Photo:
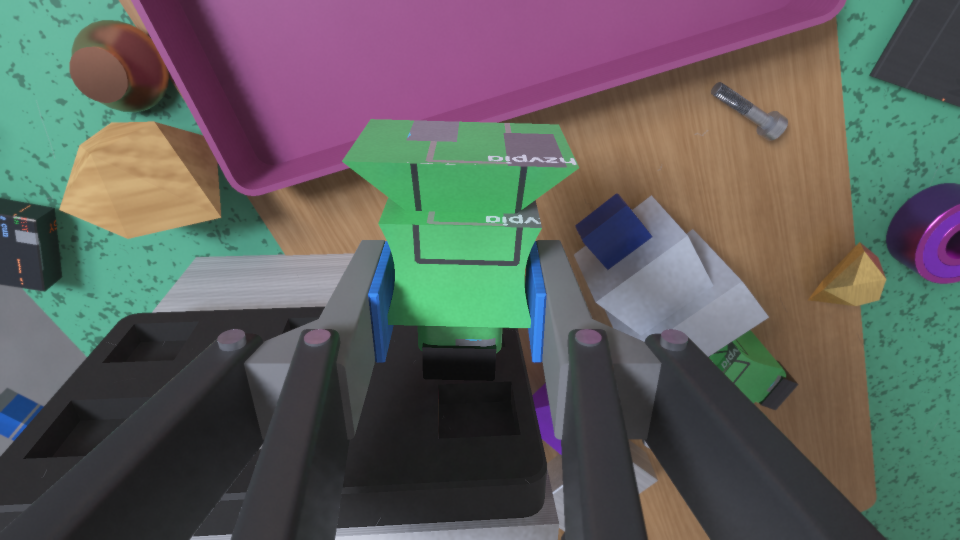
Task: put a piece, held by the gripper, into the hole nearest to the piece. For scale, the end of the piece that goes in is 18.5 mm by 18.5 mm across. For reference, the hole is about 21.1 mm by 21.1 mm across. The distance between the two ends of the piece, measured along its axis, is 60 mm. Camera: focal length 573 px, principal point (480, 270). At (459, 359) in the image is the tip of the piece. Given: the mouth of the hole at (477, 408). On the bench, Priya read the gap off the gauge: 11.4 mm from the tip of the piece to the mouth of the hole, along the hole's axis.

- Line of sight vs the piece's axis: 53°
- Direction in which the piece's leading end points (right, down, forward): [-0.03, 0.88, 0.48]
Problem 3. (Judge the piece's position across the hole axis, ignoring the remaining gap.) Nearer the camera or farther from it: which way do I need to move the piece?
Nearer the camera.
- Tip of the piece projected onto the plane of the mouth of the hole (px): (460, 391)
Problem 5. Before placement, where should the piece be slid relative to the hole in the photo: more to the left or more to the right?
It should be slid more to the right.
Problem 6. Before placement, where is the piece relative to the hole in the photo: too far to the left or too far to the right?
It's too far to the left.
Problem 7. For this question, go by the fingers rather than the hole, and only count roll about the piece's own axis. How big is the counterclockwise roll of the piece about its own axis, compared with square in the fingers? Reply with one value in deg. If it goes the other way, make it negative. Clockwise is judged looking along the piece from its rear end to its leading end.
0
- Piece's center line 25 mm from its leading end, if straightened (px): (458, 279)
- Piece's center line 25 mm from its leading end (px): (461, 279)
